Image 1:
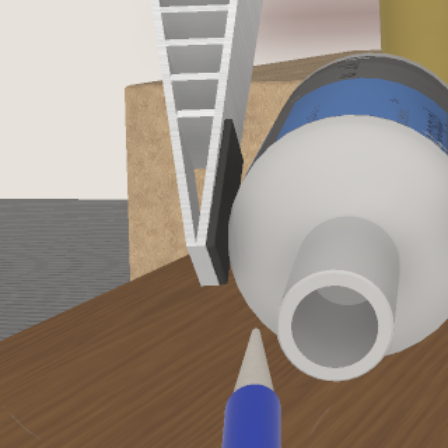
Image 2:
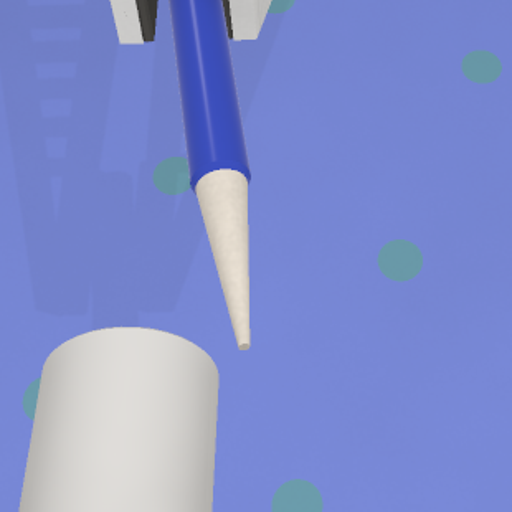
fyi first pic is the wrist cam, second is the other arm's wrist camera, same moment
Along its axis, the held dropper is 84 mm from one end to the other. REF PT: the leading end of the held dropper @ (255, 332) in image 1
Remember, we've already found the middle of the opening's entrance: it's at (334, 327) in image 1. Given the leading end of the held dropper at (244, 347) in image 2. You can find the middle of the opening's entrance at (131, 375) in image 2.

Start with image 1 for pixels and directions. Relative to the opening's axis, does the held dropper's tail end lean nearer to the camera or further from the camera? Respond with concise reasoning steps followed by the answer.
If it were straight, the held dropper would be seen about 28° from end-on
It's seen about 25° from end-on
Its tail end leans 28 - 25 = 3° nearer to the camera, so its leading end points further from the camera
So: Nearer

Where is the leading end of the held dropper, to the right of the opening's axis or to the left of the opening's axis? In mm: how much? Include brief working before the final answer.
Leading end at (255, 332), opening at (334, 327)
Gap along the axis ≈ 2.4 mm
Pushed straight in, it lands at (258, 325)
Its miss has a component of 73.9 px to the left
Scale that way ≈ 6.18 px/mm
Offset = 73.9 / 6.18 = 12.0 mm
So: Left, 12.0 mm
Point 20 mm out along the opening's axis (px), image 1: (320, 391)
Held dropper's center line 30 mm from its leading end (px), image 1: (252, 433)
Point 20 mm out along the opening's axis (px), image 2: (147, 227)
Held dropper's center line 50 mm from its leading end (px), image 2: (200, 36)
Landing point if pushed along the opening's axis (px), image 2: (243, 365)
